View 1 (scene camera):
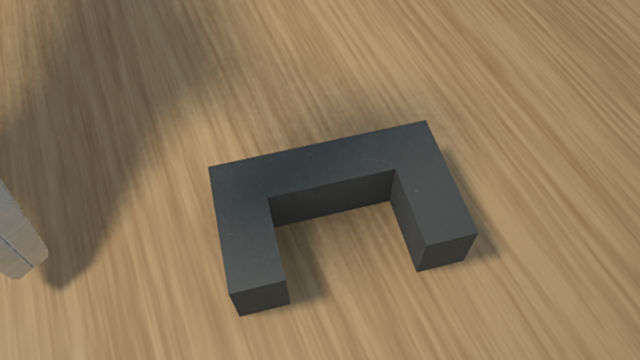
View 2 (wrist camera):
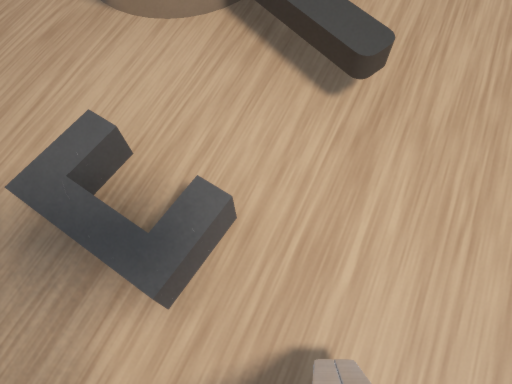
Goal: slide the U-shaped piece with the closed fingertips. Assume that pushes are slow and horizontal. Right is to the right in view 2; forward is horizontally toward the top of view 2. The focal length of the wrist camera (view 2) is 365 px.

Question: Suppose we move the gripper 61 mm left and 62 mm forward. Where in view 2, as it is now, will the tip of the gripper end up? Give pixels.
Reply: (174, 205)

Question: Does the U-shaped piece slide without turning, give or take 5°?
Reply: No
